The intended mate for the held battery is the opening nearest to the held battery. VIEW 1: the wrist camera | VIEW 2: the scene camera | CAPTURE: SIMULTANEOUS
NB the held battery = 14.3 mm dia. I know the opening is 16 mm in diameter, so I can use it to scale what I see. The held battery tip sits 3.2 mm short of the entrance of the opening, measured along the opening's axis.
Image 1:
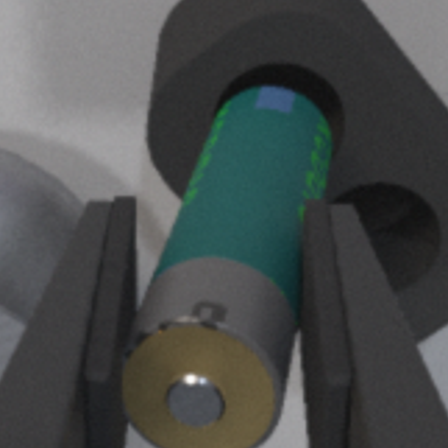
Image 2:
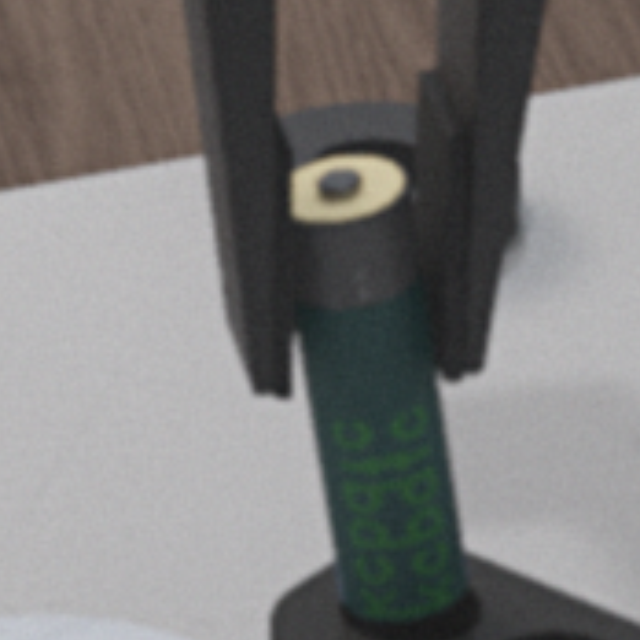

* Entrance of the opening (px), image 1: [279, 124]
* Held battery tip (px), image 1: [271, 142]
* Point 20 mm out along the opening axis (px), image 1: [285, 202]
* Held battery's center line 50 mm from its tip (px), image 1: [197, 394]
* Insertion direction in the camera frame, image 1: [0.00, -0.38, 0.92]
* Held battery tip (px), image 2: [404, 587]
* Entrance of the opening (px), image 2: [411, 607]
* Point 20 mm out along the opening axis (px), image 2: [414, 450]
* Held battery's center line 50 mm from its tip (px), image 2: [340, 188]
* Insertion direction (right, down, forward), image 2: [0.03, 0.83, 0.56]
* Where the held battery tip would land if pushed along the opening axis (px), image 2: [404, 612]
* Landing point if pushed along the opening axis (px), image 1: [270, 130]

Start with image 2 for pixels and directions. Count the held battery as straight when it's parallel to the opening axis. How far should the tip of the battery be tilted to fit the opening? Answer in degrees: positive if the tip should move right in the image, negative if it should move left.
-9°

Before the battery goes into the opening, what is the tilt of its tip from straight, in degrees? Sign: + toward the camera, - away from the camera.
-2°

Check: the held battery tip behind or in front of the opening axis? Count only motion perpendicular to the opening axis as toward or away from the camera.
In front

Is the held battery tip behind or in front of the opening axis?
In front

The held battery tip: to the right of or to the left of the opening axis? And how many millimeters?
Left, 0.8 mm

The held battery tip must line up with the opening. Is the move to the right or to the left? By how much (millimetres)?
Right, 0.8 mm
